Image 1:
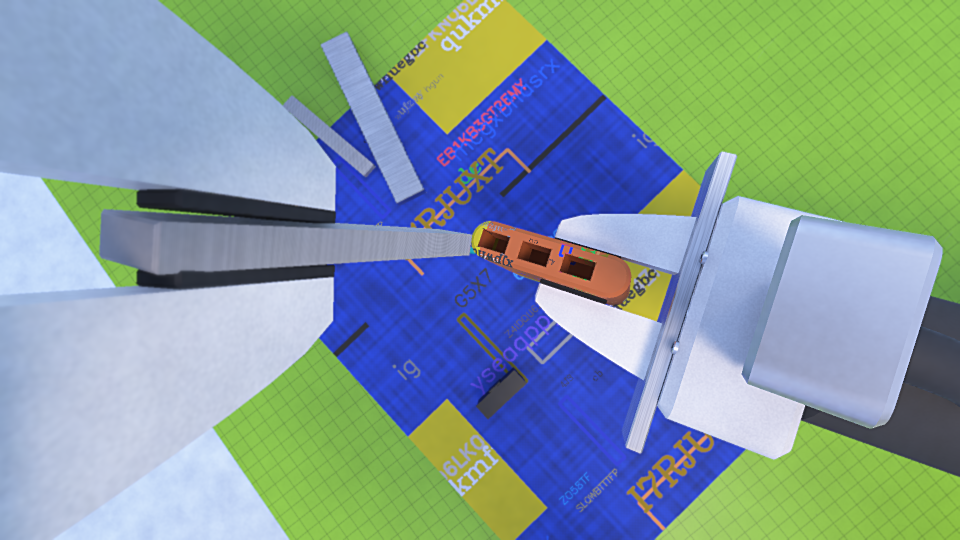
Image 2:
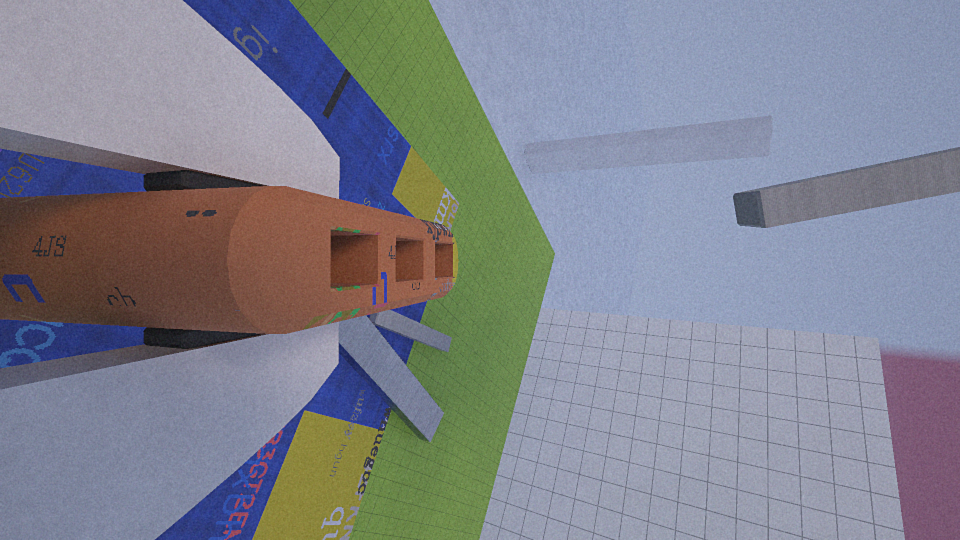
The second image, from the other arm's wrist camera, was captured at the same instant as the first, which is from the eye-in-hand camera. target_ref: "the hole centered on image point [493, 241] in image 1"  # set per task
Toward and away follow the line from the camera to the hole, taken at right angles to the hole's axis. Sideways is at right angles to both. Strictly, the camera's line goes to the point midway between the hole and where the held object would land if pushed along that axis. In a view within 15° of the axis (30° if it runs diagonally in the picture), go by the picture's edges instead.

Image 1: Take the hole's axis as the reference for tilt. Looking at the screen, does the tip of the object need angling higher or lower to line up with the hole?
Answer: Lower
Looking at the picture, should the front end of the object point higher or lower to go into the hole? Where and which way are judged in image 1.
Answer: lower
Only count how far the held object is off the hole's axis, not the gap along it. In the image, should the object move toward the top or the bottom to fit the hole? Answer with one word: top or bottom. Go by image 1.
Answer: top
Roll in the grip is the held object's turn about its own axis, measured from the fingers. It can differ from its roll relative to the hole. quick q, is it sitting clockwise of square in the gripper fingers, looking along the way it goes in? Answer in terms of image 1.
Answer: yes
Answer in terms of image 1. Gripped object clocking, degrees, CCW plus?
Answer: -8°
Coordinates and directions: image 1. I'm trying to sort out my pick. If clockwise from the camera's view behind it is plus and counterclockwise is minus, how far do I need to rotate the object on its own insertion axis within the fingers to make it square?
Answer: -8°
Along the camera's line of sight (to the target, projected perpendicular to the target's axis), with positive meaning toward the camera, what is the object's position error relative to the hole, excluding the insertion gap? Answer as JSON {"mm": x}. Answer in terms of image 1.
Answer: {"mm": 10}
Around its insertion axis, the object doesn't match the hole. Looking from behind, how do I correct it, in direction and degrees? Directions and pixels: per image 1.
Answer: Clockwise by 7°
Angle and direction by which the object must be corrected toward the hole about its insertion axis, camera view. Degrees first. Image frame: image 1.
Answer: 7° clockwise
